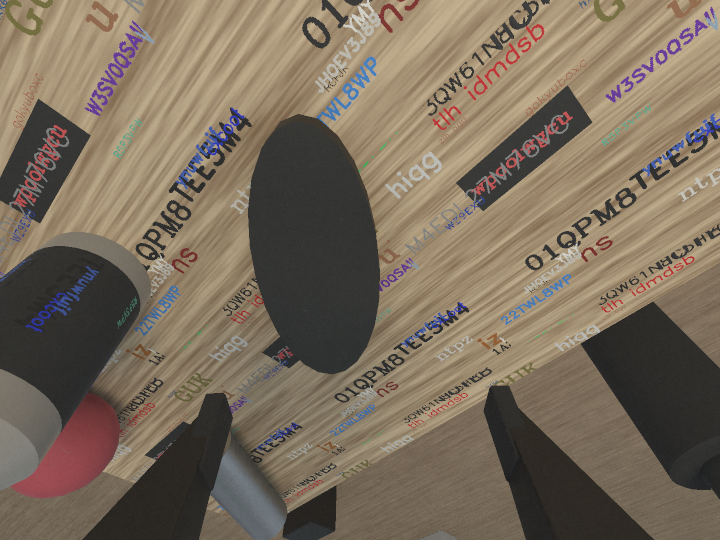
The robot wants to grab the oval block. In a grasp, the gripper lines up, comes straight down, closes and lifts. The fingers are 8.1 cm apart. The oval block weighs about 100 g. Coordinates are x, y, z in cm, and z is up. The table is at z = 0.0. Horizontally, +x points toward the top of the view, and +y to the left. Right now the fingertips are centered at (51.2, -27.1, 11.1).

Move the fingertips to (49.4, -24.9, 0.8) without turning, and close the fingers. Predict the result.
It's held firmly, and lifts cleanly.
